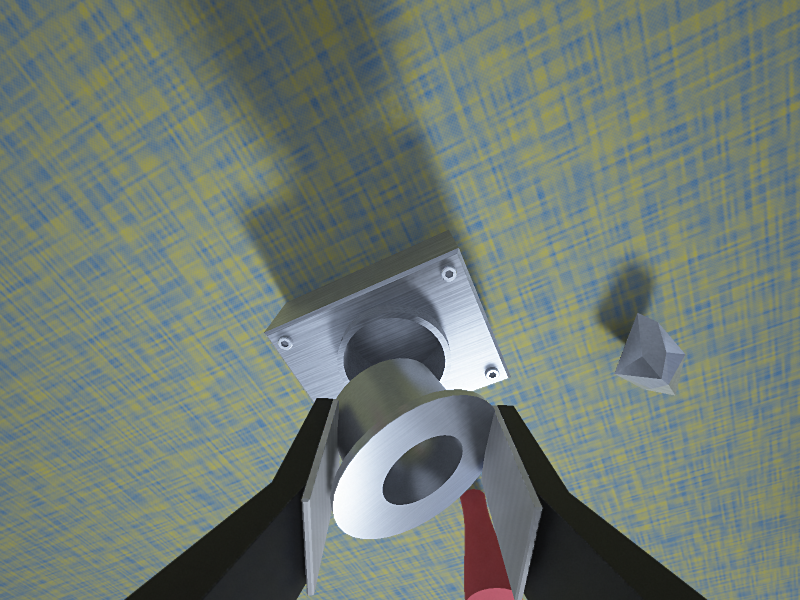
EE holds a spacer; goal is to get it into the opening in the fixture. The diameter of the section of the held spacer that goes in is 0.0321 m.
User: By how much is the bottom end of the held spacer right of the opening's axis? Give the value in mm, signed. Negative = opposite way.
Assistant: -2.1
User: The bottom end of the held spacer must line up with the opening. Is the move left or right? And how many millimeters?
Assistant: 2.1 mm right
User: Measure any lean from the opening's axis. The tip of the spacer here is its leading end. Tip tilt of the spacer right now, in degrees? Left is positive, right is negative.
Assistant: +27°
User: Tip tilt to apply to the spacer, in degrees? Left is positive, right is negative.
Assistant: -27°
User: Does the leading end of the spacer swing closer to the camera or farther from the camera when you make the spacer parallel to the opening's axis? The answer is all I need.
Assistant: farther
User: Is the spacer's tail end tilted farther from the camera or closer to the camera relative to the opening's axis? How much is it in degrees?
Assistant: 3° farther
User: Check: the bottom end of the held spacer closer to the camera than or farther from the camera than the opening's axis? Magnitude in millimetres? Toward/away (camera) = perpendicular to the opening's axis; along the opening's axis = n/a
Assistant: 3.9 mm farther
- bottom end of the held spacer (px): (385, 406)
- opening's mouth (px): (394, 363)
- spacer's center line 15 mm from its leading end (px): (410, 447)
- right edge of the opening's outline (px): (445, 365)
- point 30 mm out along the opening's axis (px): (391, 435)
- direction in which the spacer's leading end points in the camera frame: [-0.44, -0.43, 0.78]
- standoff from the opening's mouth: 15.5 mm
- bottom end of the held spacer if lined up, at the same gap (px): (393, 395)
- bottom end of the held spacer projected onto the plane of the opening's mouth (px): (387, 373)
